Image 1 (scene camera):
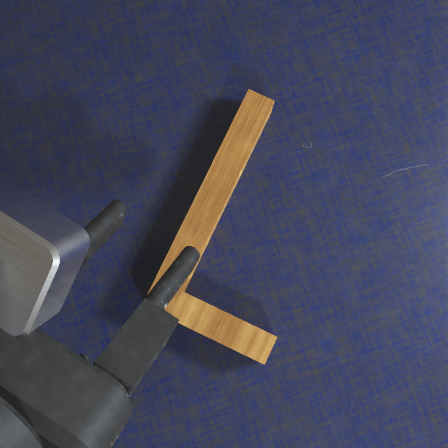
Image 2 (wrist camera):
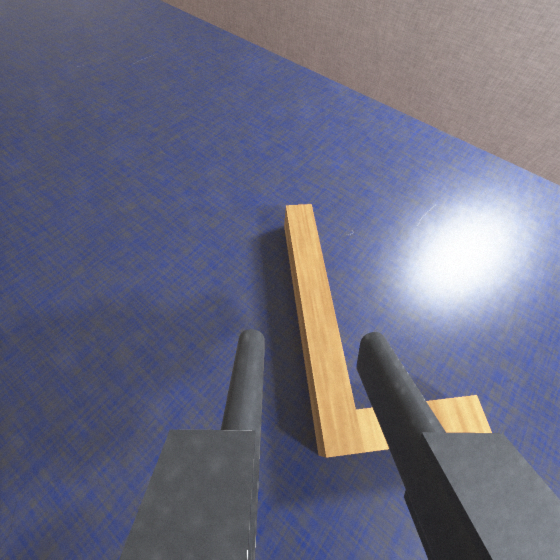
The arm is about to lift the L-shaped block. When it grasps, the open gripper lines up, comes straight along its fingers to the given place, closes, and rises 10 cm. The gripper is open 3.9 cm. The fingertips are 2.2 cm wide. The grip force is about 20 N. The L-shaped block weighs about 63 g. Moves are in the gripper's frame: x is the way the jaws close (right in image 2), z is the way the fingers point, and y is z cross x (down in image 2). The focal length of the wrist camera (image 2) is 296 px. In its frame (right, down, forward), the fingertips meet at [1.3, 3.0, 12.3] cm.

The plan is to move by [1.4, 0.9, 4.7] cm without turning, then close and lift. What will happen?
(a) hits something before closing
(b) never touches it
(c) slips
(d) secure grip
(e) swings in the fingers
c

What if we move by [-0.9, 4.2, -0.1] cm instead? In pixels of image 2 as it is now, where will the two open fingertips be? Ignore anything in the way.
[243, 428] and [327, 428]

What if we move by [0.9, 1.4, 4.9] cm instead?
[281, 322] and [347, 323]
